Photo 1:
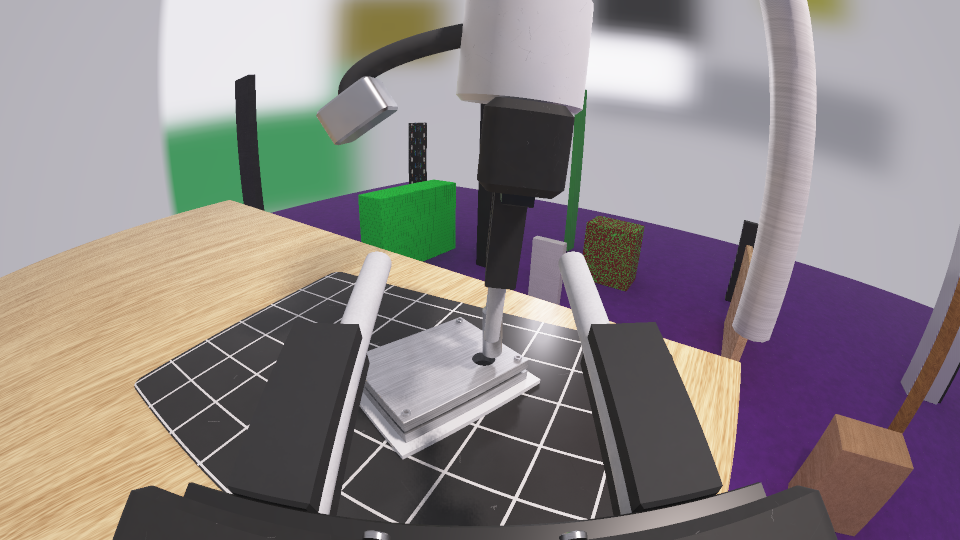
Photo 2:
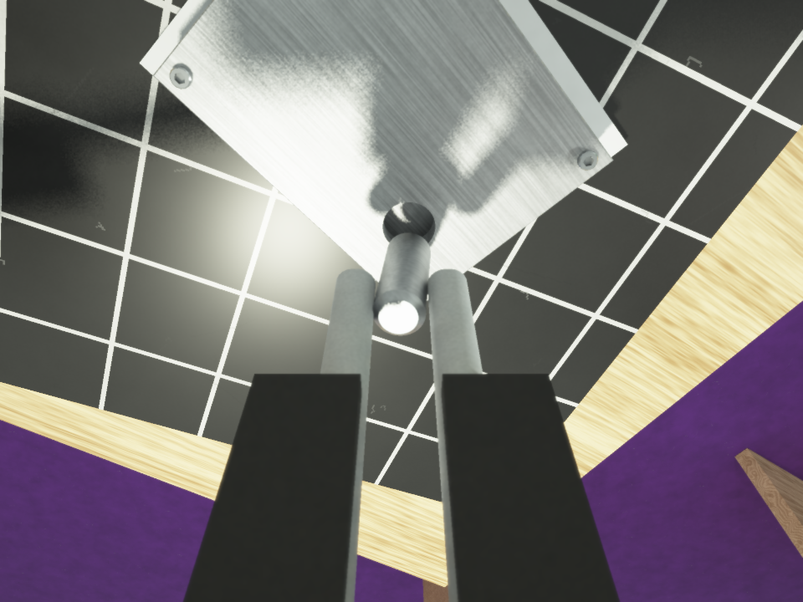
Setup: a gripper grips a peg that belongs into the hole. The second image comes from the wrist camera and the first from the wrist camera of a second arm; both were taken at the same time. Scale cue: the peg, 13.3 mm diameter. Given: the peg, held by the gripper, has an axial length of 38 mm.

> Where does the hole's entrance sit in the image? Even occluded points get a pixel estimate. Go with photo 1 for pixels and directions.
(483, 358)
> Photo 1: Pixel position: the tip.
(492, 353)
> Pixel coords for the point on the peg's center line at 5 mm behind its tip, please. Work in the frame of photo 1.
(492, 348)
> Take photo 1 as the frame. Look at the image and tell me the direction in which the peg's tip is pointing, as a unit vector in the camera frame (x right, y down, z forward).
[0.01, 0.88, 0.47]
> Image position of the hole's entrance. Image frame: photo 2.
(408, 227)
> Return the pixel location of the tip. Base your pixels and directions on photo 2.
(409, 250)
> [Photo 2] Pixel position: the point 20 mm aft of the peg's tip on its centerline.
(404, 281)
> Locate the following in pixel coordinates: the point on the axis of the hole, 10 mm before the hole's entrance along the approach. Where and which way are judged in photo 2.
(409, 241)
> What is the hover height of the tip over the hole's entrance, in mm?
4.5 mm
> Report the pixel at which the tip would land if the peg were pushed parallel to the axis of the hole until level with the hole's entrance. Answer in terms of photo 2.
(409, 243)
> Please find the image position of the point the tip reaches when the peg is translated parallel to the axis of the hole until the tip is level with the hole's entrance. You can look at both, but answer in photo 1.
(491, 359)
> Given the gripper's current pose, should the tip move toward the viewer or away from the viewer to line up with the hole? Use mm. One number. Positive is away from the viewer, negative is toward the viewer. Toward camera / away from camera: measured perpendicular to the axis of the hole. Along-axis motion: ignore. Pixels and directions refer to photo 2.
-5.6
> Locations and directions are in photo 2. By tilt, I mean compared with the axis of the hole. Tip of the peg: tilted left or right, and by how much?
Right by 5°
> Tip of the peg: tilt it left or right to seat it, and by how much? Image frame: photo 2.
Left by 5°
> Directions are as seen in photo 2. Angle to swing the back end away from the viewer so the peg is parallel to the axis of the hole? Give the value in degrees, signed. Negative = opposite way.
2
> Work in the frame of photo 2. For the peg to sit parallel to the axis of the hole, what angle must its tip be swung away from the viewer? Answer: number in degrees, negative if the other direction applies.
-2
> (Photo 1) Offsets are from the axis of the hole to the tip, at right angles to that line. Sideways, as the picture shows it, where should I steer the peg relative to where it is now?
Further left
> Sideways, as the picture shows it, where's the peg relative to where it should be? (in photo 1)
Too far right
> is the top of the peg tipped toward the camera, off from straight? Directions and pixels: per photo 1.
yes
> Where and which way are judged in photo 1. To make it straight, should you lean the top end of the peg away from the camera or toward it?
away
